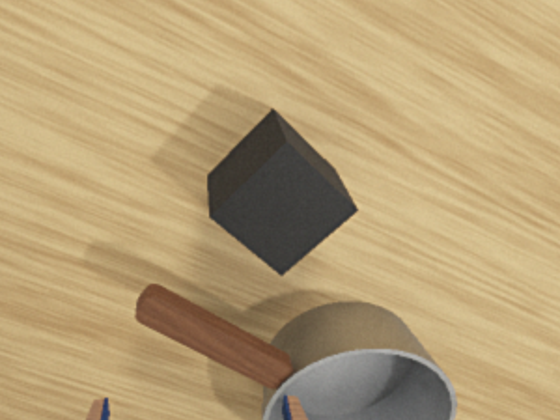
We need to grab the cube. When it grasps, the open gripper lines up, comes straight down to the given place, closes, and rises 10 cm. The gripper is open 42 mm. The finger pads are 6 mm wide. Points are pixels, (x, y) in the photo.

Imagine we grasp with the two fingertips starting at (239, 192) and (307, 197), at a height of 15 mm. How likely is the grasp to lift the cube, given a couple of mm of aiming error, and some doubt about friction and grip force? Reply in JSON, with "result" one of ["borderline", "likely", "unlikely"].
{"result": "unlikely"}
